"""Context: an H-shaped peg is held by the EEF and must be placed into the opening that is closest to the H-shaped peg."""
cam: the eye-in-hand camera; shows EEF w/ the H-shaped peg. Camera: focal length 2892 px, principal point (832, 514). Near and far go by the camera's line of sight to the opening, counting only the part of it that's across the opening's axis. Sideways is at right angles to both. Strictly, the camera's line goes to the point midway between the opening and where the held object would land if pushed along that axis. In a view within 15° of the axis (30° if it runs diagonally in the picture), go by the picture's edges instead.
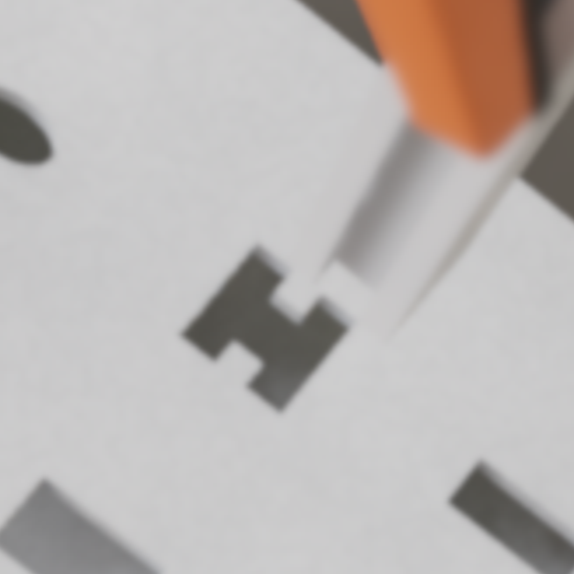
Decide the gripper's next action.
Roll the H-shaped peg 2° counterclockwise, as seen from its rear end. Shift the H-shaped peg 3.5 mm left. Then push it straight in.
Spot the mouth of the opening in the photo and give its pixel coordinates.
(268, 328)
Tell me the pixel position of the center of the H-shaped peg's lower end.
(375, 258)
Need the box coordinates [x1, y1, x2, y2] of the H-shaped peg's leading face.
[290, 182, 459, 335]
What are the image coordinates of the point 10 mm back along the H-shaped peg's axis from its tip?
(408, 203)
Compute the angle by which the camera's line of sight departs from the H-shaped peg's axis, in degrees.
20
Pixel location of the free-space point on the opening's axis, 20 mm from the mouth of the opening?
(317, 233)
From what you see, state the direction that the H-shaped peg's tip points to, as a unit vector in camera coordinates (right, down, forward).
[-0.32, 0.21, 0.92]
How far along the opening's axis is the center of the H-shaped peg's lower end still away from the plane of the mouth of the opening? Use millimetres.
22.1 mm
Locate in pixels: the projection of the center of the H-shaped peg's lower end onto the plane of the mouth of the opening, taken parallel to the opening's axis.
(315, 359)
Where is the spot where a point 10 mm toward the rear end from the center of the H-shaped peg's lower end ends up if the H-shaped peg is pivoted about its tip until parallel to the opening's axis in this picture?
(408, 203)
